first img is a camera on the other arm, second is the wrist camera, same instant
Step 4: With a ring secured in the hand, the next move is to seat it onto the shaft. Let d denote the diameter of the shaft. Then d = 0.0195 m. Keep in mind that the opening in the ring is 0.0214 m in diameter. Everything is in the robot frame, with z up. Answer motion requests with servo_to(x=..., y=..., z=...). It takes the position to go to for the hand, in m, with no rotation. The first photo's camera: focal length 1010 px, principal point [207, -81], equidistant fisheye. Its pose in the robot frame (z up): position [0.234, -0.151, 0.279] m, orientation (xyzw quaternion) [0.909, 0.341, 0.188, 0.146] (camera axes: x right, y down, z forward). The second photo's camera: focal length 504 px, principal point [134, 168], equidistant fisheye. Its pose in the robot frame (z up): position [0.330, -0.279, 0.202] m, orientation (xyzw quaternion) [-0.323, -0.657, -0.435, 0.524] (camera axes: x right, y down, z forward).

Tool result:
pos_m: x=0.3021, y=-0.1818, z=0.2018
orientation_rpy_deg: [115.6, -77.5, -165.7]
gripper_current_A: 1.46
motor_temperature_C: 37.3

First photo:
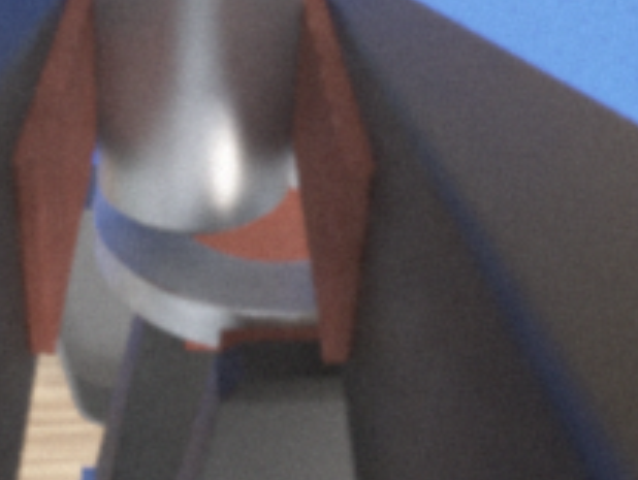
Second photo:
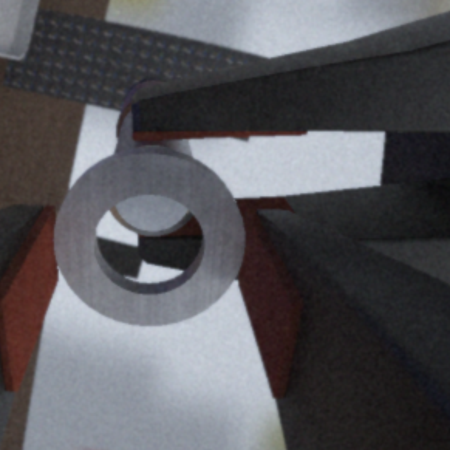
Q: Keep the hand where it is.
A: servo_to(x=0.3021, y=-0.1818, z=0.2018)
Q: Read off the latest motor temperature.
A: 37.3 C
